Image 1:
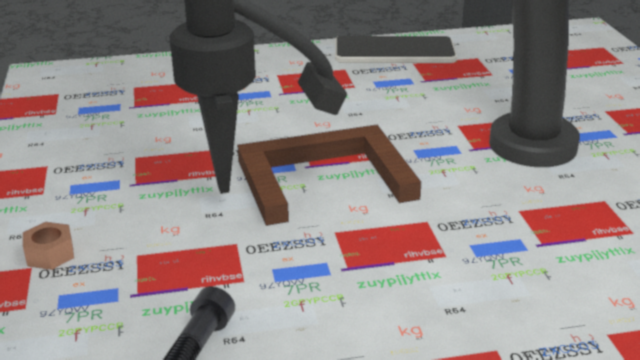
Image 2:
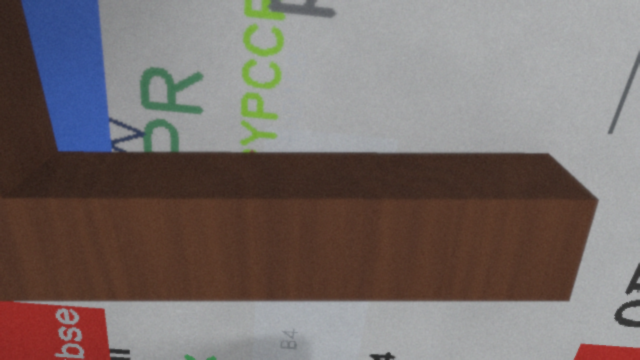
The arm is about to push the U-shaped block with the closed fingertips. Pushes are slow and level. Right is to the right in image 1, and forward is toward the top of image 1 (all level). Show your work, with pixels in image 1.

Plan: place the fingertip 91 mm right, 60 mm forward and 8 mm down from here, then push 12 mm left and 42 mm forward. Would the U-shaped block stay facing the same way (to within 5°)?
Center of mass: [321, 163]
Path: [321, 164] to [309, 144]
Looking along the push, its line passes 2 mm right of the center of mass.
That leaves almost no lever to turn it.
Answer: Yes.
